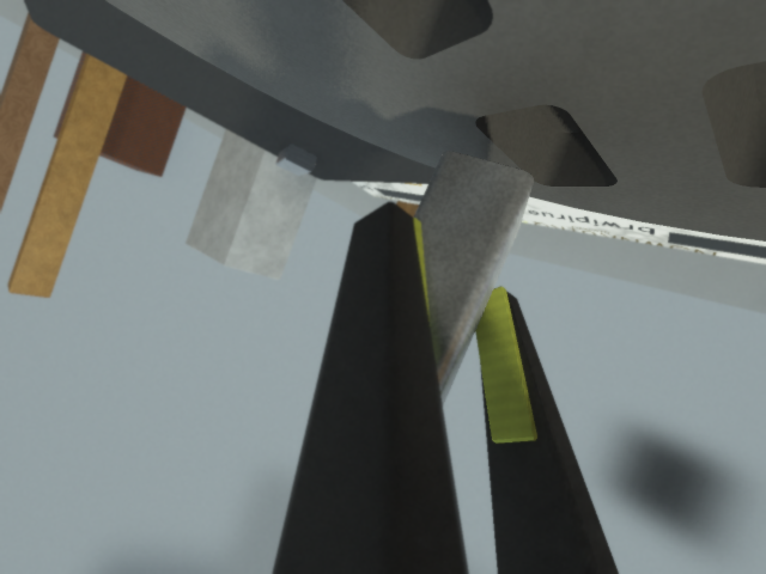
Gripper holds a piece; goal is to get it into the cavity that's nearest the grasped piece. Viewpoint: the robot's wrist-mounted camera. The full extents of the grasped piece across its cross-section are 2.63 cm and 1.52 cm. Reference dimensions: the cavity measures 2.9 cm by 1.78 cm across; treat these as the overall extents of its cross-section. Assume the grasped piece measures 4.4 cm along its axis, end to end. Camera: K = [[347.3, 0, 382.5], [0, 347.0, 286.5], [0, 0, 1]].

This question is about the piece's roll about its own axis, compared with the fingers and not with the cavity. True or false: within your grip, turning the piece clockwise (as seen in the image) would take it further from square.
True
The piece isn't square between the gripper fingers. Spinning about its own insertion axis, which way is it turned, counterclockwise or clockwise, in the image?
clockwise
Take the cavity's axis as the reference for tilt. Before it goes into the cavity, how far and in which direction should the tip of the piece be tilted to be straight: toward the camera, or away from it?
6° toward the camera
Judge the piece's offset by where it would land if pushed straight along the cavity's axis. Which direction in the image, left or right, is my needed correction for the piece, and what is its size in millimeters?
Right, 8.0 mm
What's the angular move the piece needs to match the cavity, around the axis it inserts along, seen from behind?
33 degrees counterclockwise
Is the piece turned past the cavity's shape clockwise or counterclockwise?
clockwise
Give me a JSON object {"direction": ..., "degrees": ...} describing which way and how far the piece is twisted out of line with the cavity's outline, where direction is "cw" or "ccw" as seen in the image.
{"direction": "cw", "degrees": 33}
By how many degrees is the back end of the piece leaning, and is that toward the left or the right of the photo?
3°, toward the left.
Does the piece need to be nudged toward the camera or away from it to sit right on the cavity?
Away from it
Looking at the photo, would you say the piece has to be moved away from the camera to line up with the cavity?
Yes
